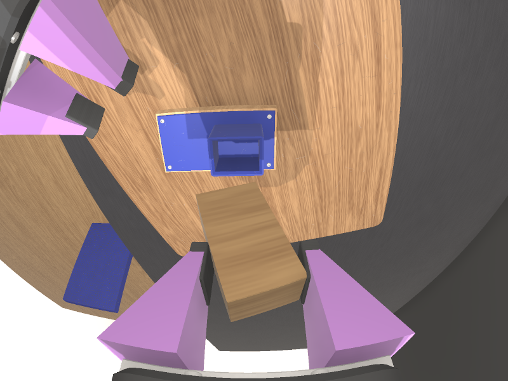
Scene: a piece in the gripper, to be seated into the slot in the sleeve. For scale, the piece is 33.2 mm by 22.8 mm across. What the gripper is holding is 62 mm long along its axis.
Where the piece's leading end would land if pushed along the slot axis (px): [235, 149]
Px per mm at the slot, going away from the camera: 1.1
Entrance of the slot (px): [236, 157]
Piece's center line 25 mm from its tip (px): [240, 236]
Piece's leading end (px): [227, 203]
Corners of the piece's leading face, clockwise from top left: [195, 194], [255, 181], [254, 210], [201, 223]

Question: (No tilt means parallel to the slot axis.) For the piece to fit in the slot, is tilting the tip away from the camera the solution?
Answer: Yes

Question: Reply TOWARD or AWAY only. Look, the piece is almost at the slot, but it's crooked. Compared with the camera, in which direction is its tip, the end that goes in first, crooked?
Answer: TOWARD
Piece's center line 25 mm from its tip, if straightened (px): [222, 232]

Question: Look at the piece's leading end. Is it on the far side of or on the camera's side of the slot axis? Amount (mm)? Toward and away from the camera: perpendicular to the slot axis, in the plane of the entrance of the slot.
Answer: 7.0 mm to the camera's side

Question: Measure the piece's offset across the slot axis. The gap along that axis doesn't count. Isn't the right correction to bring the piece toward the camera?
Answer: No
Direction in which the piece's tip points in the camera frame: [-0.33, -0.62, 0.71]

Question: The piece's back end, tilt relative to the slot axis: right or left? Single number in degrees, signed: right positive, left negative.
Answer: 20

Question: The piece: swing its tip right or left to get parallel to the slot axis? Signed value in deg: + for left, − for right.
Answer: -20
